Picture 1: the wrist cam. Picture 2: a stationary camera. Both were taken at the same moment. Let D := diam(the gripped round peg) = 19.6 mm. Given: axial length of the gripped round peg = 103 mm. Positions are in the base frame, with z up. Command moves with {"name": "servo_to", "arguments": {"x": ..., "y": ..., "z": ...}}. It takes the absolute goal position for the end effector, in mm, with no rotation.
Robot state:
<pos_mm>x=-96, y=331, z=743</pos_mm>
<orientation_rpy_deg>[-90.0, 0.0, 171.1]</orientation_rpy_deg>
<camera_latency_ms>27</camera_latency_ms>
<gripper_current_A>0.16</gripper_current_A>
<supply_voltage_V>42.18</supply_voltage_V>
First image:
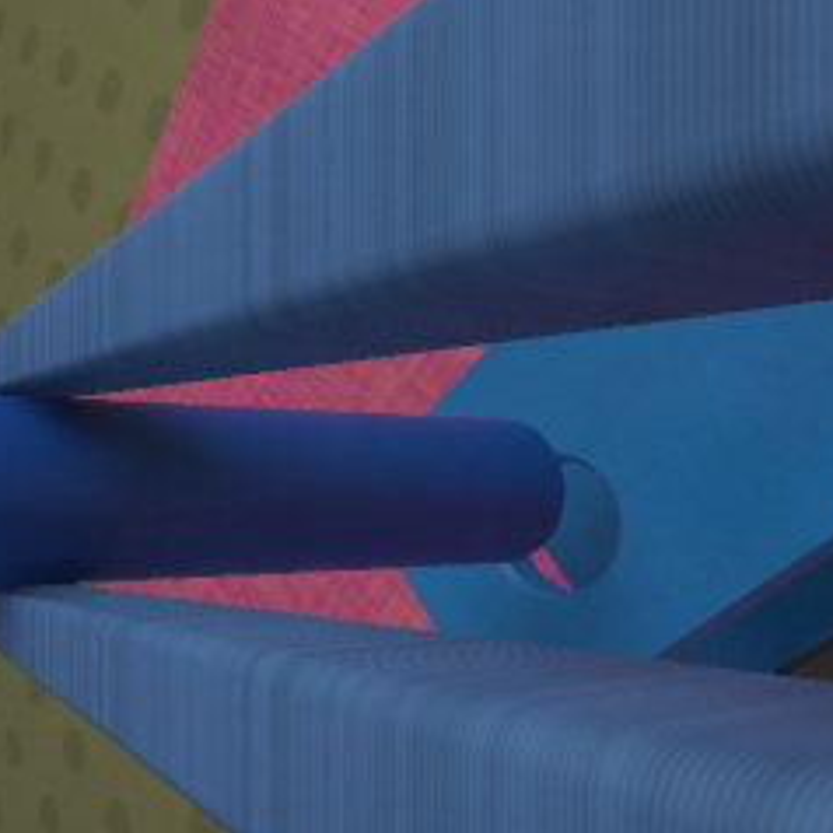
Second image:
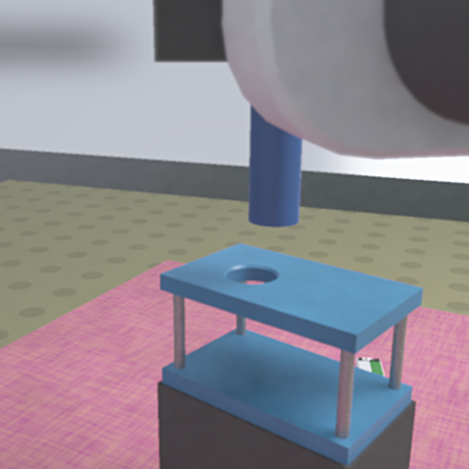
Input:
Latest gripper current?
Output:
0.16 A
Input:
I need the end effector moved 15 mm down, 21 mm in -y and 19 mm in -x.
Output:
{"name": "servo_to", "arguments": {"x": -115, "y": 310, "z": 728}}
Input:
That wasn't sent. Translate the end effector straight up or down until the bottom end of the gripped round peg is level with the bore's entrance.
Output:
{"name": "servo_to", "arguments": {"x": -96, "y": 331, "z": 718}}
